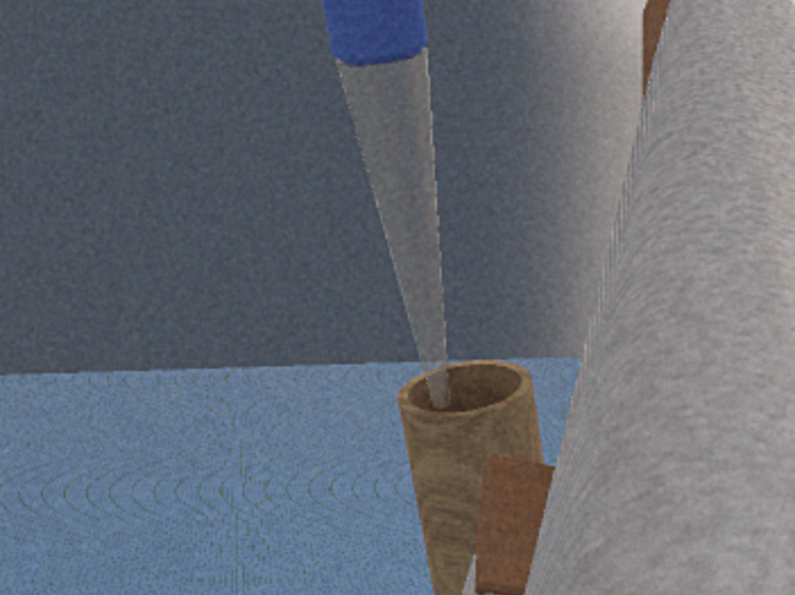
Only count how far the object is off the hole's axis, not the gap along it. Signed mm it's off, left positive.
3 mm

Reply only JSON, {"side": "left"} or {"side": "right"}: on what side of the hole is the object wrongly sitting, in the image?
{"side": "left"}

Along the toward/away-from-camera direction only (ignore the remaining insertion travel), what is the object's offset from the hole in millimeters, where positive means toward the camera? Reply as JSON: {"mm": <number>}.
{"mm": 5}

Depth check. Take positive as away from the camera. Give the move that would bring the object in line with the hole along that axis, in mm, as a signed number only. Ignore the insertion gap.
+5
